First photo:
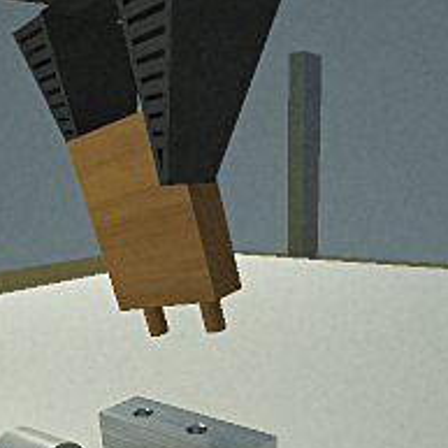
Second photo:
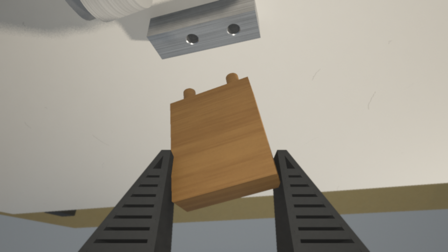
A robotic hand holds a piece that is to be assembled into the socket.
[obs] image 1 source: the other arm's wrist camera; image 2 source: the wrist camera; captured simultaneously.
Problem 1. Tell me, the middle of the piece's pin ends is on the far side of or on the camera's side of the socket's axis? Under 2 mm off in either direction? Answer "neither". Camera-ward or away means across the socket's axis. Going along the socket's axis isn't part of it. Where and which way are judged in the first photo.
far side

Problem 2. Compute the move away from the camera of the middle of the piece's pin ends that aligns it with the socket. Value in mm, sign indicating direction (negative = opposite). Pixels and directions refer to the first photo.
-4

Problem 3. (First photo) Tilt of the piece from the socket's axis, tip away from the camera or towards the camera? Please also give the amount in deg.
towards, 3 degrees

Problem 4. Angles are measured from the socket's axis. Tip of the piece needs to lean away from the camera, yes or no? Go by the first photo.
Yes

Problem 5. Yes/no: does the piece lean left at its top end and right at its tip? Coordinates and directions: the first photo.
yes

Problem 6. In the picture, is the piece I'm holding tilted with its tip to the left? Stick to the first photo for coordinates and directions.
No

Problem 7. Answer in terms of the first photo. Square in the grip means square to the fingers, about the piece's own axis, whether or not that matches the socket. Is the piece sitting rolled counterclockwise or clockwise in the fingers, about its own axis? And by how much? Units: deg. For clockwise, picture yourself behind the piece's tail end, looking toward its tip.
counterclockwise, 19 degrees
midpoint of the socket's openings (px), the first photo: (169, 420)
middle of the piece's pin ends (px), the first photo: (187, 332)
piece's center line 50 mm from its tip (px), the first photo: (145, 181)
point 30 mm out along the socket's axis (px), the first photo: (162, 339)
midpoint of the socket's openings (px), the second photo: (212, 34)
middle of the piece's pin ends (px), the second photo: (210, 84)
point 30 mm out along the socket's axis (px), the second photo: (211, 72)
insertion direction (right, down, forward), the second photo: [0.00, -0.87, 0.50]
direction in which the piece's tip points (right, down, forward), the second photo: [-0.14, -0.78, 0.61]
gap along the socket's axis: 31 mm
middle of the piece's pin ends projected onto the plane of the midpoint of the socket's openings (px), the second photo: (211, 46)
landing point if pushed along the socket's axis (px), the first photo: (192, 414)

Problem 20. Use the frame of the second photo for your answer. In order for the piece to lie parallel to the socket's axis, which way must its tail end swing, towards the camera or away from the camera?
away

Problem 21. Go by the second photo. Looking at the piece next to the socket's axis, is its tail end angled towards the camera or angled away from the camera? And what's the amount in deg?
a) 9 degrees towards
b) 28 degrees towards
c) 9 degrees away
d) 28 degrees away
a
